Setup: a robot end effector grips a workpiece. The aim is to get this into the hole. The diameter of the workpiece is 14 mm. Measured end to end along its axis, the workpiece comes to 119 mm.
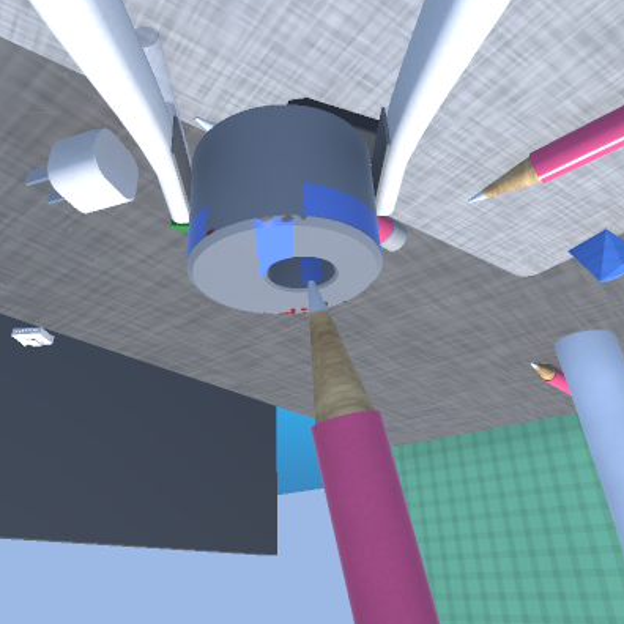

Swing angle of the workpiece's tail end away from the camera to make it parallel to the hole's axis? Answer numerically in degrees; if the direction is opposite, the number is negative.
-3

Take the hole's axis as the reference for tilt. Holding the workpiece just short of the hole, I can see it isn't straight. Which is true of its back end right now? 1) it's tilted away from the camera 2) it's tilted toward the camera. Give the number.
1

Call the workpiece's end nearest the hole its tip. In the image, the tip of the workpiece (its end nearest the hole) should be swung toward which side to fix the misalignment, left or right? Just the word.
right

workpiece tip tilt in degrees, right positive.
-10

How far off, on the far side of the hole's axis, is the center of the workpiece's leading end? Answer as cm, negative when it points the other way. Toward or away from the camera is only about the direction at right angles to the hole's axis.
0.27

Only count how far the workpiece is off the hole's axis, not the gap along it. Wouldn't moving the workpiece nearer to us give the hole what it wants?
Yes

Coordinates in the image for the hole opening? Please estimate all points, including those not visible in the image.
(301, 275)

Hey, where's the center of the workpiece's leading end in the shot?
(310, 281)

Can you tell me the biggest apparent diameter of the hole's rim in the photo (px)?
69

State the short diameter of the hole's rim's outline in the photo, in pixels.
33

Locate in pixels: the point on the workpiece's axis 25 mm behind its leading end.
(339, 393)

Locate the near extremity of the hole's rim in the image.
(299, 258)

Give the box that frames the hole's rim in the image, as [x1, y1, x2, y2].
[267, 258, 335, 290]

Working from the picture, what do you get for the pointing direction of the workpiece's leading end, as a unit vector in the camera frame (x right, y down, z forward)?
[-0.20, -0.90, 0.40]

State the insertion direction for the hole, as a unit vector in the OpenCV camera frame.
[-0.02, -0.90, 0.44]

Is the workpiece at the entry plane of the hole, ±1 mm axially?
yes

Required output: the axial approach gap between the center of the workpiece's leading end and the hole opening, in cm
0.02

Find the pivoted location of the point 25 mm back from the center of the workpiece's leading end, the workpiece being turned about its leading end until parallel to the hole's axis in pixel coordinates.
(317, 394)

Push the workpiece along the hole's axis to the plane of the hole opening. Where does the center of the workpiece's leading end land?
(310, 280)
